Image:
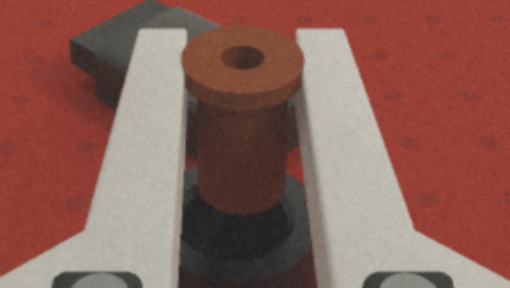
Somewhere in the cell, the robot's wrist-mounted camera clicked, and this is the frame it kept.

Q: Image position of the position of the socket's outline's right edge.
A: (288, 216)

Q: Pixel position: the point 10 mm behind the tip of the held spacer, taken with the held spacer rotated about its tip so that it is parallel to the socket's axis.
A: (242, 108)

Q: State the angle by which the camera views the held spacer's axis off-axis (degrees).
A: 51.6

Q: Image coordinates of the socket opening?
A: (234, 215)

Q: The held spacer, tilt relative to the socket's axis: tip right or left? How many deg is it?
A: 0.1° left

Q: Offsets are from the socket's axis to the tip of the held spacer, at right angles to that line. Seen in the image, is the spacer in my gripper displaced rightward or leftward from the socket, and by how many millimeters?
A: Rightward, 0.8 mm

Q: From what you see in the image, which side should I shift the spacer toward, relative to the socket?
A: The left

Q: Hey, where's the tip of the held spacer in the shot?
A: (241, 183)

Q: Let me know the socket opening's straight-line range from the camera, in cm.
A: 12.3 cm

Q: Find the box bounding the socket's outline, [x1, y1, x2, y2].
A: [181, 179, 288, 255]

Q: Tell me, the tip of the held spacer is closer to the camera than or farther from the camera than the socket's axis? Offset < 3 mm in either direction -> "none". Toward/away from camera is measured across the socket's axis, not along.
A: none

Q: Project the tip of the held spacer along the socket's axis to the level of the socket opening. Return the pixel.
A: (241, 216)

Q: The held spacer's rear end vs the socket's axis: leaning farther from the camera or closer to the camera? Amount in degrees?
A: 0.1° farther

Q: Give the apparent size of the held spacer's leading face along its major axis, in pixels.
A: 88

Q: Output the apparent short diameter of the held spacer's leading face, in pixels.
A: 59

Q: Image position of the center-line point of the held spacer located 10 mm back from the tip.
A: (242, 108)

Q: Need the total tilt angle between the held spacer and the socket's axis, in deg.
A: 0.1
